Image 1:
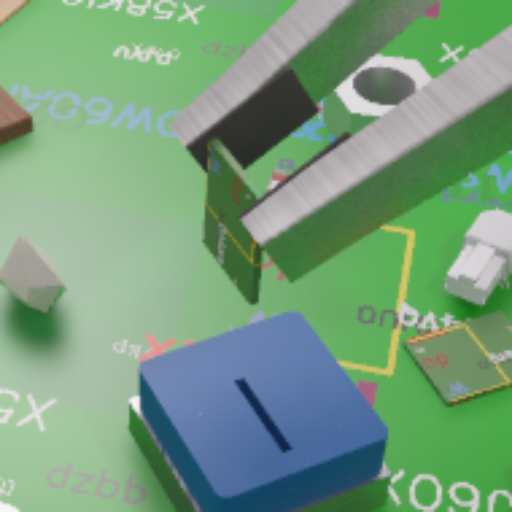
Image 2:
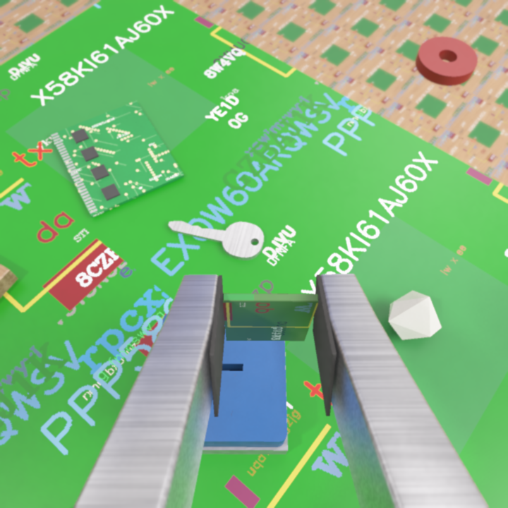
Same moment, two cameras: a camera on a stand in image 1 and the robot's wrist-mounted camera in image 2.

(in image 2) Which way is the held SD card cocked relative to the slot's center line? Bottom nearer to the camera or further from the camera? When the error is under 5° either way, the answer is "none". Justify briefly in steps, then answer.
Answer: If it were straight, the held SD card would be seen about 19° from end-on
It's seen about 18° from end-on
Its top leans 19 - 18 = 1° nearer to the camera, so its bottom points further from the camera
Answer: none

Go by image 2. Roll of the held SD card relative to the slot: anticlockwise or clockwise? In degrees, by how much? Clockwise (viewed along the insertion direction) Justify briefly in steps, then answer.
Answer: Across its bottom, its midline runs from (226, 337) to (304, 337)
Matched to the slot, that would run from (226, 337) to (304, 338)
So it's rolled about 0°
Answer: 0°
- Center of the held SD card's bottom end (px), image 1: (229, 272)
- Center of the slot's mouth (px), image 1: (262, 414)
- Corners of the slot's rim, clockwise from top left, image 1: (233, 381), (243, 377), (292, 449), (282, 453)
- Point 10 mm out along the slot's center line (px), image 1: (265, 386)
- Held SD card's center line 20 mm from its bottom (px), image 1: (234, 209)
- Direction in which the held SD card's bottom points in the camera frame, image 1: [-0.02, 0.79, 0.62]
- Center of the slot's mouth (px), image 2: (209, 367)
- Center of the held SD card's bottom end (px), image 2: (265, 337)
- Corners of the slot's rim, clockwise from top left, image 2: (175, 363), (243, 363), (243, 371), (174, 370)
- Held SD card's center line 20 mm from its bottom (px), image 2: (268, 314)
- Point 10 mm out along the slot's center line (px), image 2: (207, 359)
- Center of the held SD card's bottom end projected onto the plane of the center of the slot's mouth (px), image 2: (263, 365)
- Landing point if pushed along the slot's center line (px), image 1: (223, 360)

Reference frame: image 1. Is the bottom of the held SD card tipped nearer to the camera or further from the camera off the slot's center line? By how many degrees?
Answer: 1° nearer

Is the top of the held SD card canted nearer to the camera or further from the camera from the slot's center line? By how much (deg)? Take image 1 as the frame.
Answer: 1° further
